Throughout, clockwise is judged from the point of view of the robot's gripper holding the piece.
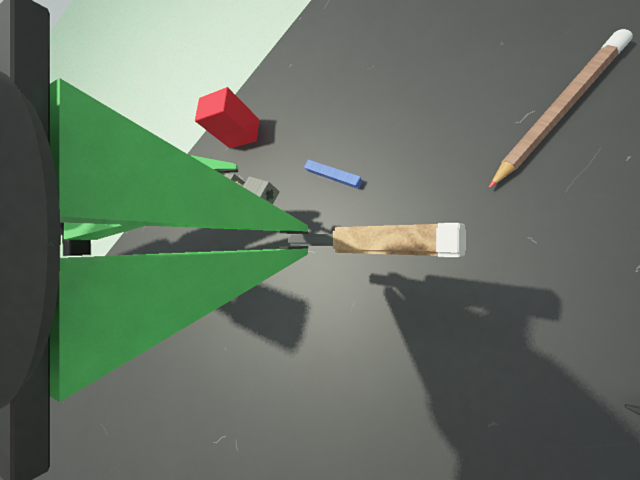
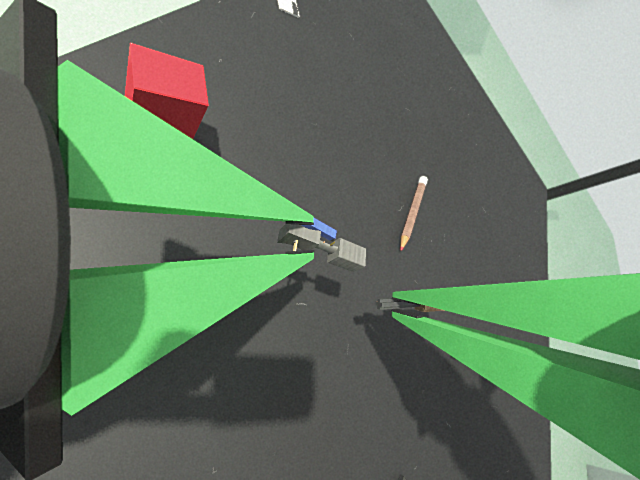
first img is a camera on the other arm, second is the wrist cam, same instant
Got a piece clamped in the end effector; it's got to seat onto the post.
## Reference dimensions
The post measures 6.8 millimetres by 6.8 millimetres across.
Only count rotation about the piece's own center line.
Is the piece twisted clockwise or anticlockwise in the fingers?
Anticlockwise
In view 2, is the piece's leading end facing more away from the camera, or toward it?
Away
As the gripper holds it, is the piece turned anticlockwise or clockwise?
Anticlockwise
